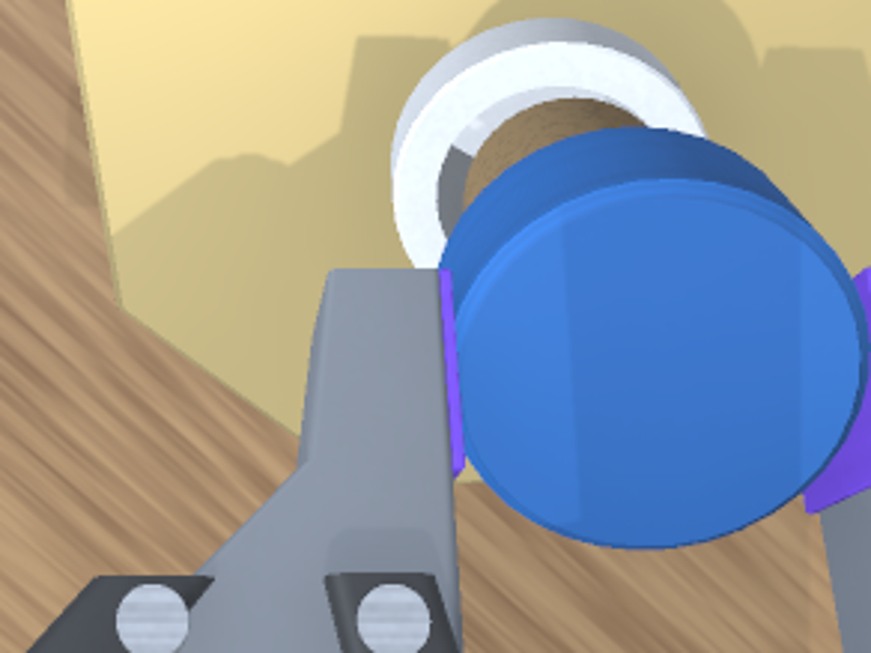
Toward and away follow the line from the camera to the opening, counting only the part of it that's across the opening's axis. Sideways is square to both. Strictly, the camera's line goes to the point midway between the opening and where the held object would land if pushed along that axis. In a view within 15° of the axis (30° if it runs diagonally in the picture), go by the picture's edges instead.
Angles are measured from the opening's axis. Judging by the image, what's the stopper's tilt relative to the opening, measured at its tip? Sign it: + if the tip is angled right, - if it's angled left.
-2°
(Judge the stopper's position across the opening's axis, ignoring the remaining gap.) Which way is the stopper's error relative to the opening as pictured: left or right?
Right
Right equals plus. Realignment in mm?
-1.3 mm
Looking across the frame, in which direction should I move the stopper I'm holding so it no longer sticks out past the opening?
To the left.
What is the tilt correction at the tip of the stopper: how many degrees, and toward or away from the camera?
2° toward the camera
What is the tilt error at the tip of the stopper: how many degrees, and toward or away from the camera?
2° away from the camera
